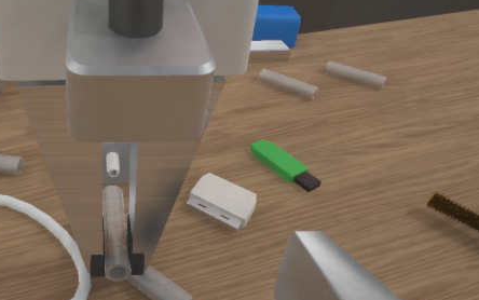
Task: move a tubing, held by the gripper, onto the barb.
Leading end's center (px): [111, 192]
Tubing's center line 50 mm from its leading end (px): [117, 270]
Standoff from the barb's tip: 19.4 mm
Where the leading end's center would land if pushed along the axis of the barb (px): [110, 169]
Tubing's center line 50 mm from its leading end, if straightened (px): [117, 270]
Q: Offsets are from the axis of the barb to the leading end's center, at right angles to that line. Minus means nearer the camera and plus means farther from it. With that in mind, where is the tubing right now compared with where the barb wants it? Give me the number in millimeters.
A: -2.9 mm
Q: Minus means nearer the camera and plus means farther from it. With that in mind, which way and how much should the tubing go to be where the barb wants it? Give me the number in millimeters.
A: +2.9 mm
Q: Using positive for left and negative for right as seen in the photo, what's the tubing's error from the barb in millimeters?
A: +2.0 mm
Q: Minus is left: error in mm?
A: -2.0 mm
